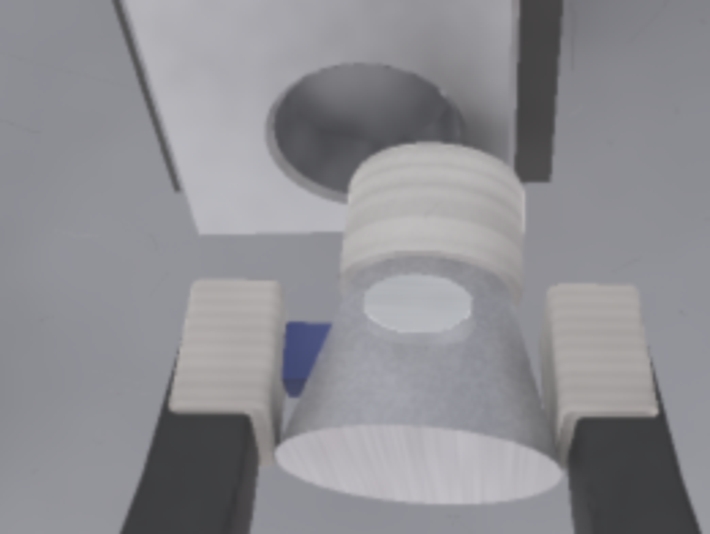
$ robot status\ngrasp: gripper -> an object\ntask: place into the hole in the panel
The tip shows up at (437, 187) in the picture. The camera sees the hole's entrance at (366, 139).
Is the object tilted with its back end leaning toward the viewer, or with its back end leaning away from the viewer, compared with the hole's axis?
away
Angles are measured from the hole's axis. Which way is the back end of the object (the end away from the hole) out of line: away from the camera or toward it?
Away from the camera
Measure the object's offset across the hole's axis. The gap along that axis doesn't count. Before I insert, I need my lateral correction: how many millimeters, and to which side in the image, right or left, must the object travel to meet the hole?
9.1 mm, left
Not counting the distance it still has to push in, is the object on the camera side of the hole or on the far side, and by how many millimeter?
On the far side, 5.3 mm.
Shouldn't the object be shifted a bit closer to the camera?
Yes
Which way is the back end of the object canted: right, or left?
It's canted left.
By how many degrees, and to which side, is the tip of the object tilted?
3° to the right
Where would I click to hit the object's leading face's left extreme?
(355, 181)
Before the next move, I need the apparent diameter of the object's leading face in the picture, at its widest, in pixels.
165
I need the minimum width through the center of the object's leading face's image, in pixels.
82
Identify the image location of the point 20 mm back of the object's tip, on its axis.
(427, 336)
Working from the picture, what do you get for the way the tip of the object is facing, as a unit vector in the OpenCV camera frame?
[0.07, -0.86, 0.50]
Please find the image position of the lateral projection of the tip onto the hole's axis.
(365, 156)
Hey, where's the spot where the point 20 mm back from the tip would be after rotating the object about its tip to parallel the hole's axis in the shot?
(438, 318)
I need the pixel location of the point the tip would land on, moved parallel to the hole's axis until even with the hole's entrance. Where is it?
(437, 170)
